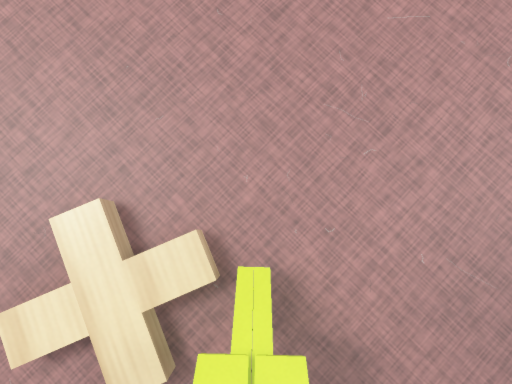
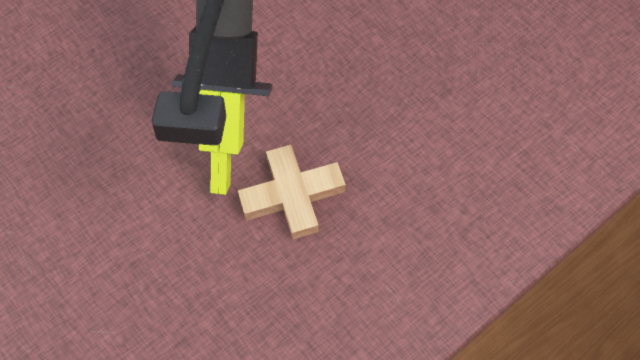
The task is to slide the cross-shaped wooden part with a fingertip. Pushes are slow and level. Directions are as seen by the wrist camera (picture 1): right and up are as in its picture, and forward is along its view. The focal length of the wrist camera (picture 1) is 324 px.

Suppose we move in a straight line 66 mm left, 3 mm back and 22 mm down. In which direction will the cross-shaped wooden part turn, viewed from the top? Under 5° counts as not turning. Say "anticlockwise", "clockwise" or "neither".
clockwise

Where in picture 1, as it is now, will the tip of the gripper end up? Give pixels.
[115, 328]

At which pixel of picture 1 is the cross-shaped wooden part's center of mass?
[113, 294]

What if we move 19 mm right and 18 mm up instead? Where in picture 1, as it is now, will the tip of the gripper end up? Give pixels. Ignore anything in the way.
[292, 243]

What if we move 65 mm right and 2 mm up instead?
[388, 276]

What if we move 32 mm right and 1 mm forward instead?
[319, 280]

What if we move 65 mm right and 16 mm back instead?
[403, 291]
